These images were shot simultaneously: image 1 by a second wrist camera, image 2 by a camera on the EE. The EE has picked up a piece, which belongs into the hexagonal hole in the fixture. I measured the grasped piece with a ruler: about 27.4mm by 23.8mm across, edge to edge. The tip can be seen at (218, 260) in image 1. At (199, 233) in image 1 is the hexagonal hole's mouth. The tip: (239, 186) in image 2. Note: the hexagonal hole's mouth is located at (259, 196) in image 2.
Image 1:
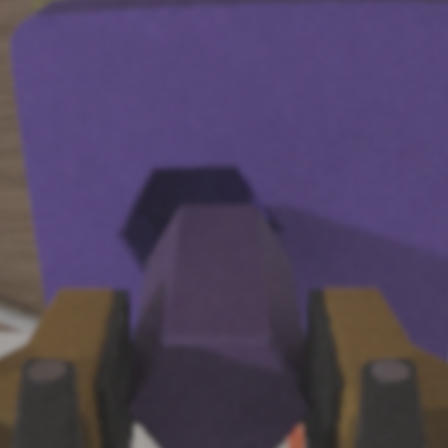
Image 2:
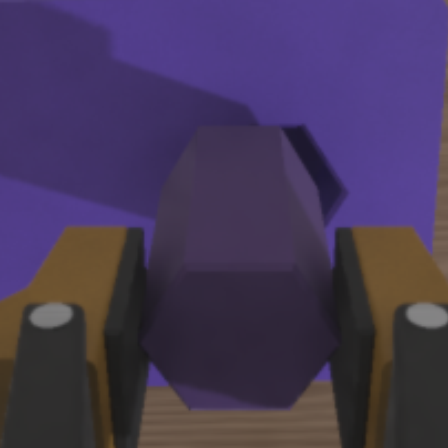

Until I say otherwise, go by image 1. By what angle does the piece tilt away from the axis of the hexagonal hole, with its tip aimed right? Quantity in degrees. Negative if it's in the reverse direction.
0

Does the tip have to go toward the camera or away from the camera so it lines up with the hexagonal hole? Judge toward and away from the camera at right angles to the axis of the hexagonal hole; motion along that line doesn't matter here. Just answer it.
Toward

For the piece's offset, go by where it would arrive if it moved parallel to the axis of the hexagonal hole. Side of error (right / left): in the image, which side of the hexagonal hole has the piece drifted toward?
Right

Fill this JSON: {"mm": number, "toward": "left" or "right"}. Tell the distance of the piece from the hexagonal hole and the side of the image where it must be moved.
{"mm": 3.8, "toward": "left"}

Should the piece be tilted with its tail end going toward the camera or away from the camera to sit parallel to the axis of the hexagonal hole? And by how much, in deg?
0°

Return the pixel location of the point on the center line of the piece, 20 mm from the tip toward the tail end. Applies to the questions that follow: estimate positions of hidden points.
(218, 315)

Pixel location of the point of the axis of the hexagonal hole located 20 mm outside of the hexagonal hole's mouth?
(196, 284)

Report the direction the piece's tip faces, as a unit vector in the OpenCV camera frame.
[0.00, -0.45, 0.89]

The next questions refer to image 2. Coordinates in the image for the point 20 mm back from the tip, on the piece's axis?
(239, 243)

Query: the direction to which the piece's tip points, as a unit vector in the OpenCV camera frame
[0.00, -0.45, 0.89]

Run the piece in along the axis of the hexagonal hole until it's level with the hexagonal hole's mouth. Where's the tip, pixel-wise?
(239, 177)

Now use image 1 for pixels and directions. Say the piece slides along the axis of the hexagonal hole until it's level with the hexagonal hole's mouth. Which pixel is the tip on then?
(218, 252)
